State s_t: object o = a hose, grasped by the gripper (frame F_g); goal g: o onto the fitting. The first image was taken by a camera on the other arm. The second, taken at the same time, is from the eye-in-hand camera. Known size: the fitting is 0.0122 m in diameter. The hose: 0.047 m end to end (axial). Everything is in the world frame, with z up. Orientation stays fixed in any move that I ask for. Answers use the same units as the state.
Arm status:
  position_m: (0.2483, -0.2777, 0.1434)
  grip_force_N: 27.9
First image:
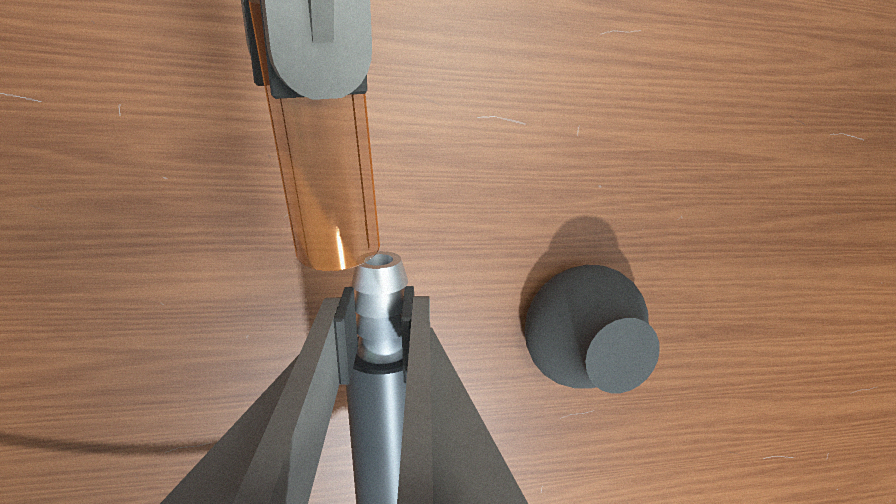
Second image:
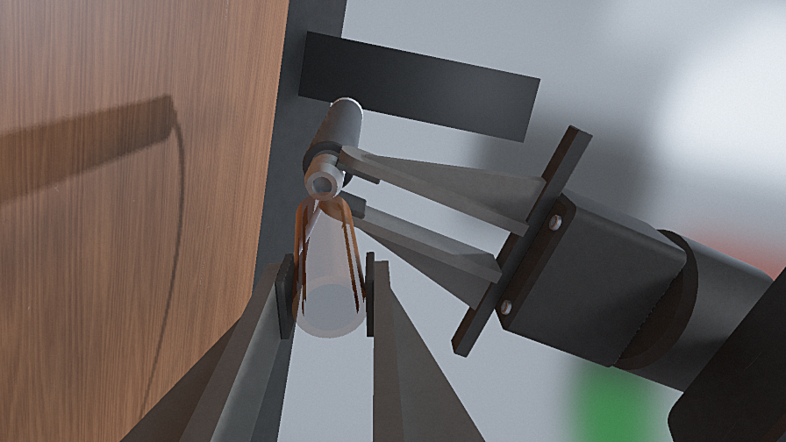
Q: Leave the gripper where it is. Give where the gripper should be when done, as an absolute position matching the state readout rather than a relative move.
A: (0.2483, -0.2777, 0.1434)
